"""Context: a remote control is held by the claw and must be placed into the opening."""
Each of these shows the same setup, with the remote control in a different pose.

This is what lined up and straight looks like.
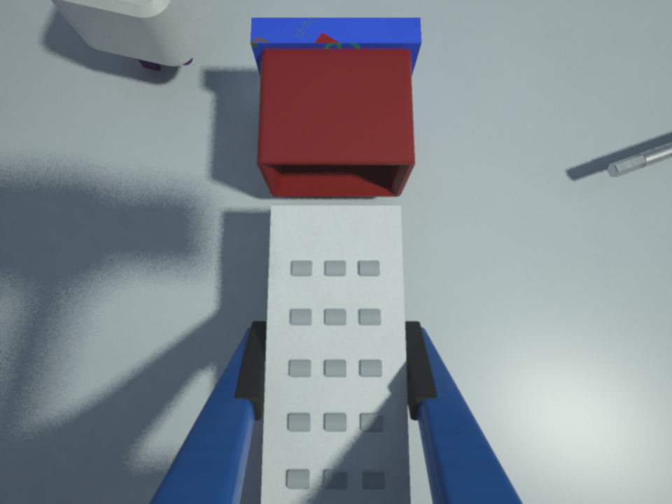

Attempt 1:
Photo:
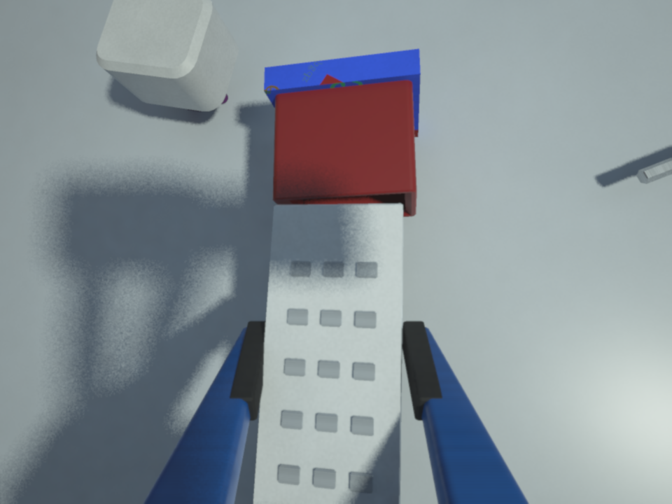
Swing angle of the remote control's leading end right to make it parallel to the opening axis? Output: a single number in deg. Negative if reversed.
-3
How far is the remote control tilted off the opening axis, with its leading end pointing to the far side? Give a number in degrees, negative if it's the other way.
0
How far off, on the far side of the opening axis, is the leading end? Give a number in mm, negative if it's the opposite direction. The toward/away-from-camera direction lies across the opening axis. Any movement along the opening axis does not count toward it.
-11
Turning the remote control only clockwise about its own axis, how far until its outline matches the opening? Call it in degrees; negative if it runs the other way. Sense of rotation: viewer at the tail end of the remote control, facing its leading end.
0
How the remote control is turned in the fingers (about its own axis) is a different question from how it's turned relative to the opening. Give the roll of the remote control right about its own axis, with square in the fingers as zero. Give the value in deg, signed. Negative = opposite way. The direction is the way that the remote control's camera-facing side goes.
-10
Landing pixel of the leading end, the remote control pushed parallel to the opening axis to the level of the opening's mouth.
[342, 197]
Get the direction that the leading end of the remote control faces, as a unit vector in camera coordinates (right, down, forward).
[0.04, -0.98, 0.17]

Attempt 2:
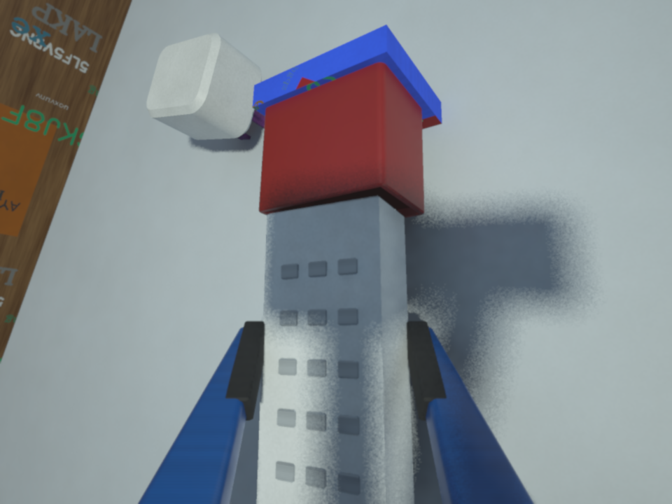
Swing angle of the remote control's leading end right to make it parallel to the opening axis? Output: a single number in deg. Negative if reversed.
+1
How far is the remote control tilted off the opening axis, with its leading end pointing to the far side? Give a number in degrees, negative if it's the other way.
-1
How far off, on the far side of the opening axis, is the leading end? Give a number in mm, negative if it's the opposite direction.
-2
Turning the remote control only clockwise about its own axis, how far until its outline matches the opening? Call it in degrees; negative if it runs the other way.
-6
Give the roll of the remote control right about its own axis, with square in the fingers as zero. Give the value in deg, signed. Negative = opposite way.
-27
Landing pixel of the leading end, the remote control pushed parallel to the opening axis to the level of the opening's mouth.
[336, 211]
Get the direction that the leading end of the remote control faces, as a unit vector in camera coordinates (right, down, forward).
[0.00, -0.98, 0.20]

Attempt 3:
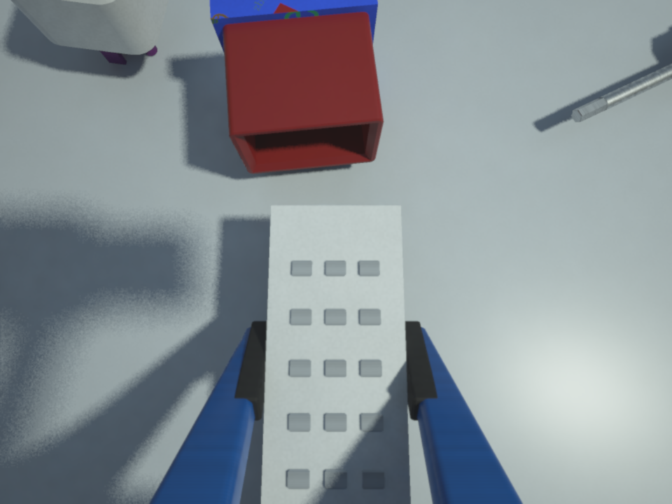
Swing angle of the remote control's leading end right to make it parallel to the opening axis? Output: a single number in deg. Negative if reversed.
-6
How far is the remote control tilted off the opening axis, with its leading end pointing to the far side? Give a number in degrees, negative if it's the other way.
0
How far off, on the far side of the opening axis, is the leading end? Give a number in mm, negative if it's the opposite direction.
0
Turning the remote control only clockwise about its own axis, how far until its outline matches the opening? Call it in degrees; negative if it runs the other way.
0
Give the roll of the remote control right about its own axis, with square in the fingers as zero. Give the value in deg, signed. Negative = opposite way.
0
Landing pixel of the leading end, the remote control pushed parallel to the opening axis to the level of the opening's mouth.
[328, 147]
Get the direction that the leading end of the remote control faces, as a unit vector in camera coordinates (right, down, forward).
[0.00, -0.98, 0.20]

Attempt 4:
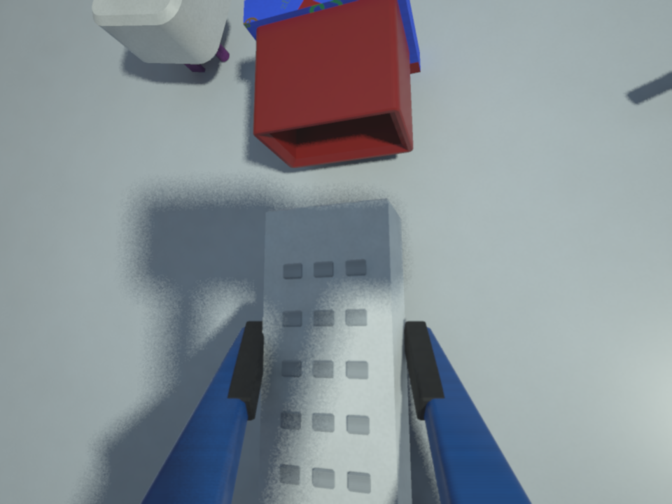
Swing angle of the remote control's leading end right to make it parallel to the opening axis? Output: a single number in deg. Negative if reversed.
0
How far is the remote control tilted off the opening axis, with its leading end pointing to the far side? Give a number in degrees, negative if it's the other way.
0
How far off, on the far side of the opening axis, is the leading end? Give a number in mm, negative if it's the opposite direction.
0
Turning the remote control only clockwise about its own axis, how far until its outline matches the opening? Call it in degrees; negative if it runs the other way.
0
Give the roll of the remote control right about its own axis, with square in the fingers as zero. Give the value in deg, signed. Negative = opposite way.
-18
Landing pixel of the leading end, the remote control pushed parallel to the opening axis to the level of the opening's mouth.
[335, 143]
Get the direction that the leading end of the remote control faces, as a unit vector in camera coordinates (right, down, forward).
[-0.01, -0.98, 0.18]

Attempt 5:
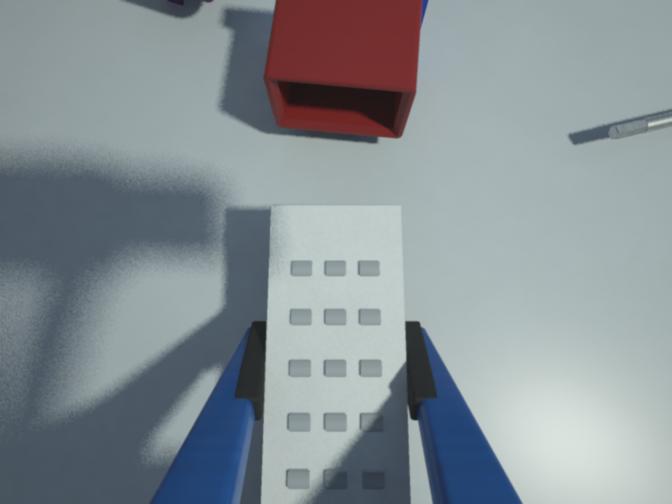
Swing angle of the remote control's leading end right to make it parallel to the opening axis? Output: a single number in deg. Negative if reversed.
+6
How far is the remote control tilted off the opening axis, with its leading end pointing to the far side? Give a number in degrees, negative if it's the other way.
0
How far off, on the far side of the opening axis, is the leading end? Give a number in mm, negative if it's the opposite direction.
+2
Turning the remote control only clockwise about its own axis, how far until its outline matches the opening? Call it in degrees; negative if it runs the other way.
0
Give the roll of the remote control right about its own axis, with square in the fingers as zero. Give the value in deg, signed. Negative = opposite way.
0
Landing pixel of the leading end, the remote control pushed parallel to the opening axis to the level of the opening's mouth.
[346, 114]
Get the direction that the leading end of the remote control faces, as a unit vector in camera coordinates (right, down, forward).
[0.00, -0.98, 0.20]

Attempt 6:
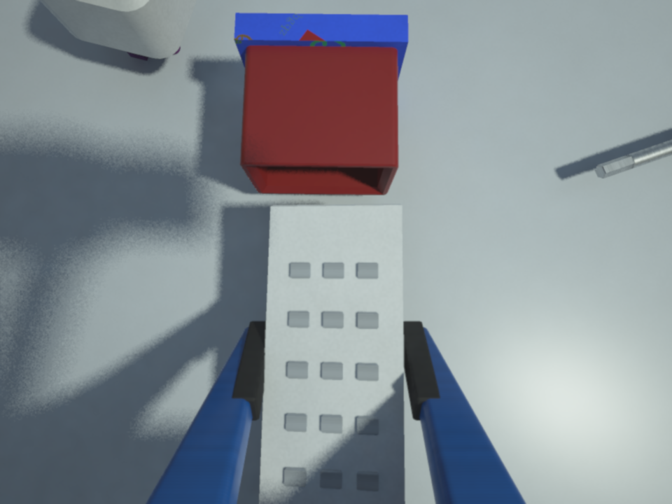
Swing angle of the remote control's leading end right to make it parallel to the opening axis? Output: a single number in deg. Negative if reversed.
0
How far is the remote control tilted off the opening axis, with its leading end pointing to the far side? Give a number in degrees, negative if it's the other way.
0
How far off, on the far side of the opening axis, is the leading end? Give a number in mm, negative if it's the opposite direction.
-2
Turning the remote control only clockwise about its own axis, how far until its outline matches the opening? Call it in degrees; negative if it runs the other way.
+6
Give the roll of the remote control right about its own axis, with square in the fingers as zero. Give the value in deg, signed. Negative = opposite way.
-6
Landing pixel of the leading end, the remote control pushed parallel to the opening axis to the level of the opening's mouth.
[339, 179]
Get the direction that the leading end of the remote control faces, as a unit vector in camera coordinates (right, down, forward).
[0.01, -0.99, 0.15]

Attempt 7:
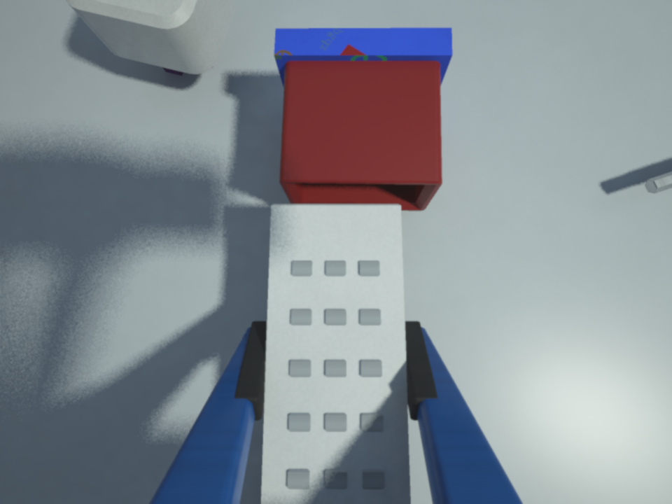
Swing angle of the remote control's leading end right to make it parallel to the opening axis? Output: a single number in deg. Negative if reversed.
+2
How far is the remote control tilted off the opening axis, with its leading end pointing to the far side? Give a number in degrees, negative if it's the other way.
+2
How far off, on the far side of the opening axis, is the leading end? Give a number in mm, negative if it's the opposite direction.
+1
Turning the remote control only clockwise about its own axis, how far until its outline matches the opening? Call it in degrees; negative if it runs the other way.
-2
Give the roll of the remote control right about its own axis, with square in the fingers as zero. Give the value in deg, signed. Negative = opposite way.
0
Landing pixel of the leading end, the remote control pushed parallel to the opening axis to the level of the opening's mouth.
[336, 198]
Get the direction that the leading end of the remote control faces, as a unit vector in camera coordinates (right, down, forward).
[0.00, -0.98, 0.20]
